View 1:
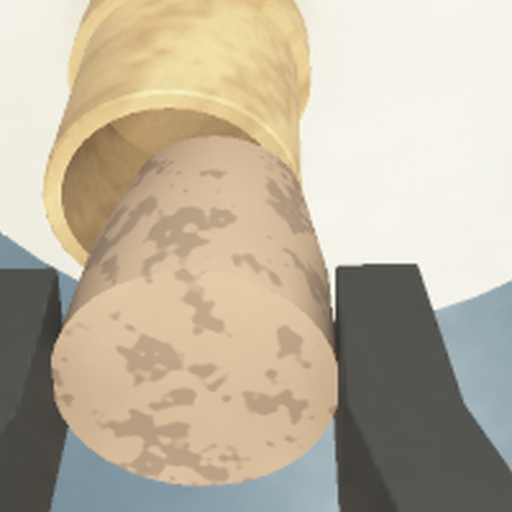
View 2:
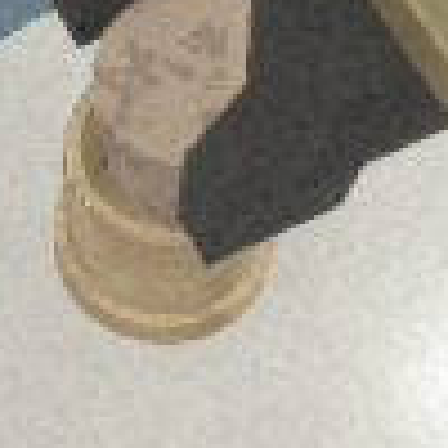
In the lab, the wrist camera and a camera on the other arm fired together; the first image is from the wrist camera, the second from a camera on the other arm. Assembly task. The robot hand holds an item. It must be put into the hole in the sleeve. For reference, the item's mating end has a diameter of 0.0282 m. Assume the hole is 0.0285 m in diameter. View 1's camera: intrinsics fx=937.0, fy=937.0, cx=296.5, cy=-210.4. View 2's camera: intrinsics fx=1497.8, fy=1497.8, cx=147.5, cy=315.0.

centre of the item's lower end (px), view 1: (217, 208)
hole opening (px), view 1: (172, 200)
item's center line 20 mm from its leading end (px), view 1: (199, 349)
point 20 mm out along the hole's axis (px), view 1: (152, 336)
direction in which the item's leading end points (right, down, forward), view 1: [0.02, -0.33, 0.94]
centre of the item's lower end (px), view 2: (194, 168)
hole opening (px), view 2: (173, 145)
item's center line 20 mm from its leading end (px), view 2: (200, 91)
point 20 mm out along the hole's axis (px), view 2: (180, 71)
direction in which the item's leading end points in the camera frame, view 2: [-0.02, 0.44, 0.90]
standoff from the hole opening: 1.9 mm
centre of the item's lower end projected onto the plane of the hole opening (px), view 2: (193, 175)
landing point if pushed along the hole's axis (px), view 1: (218, 197)
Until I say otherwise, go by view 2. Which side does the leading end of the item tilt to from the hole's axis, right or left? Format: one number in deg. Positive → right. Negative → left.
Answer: +1
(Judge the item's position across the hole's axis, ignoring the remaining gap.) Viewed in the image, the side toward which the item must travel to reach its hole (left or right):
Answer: Left
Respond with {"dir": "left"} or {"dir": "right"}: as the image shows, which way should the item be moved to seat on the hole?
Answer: {"dir": "left"}
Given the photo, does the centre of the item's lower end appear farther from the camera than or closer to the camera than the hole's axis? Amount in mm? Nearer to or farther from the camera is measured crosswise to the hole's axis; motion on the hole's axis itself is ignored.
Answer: closer, 4.7 mm
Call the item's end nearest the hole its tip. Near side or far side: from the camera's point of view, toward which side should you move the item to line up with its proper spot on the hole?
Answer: Far side
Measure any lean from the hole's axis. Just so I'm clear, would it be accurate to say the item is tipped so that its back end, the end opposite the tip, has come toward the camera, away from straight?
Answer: No
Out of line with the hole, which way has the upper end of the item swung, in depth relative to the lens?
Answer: Away from the lens
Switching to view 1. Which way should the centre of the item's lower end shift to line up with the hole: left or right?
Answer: left
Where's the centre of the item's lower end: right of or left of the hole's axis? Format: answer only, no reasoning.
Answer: right
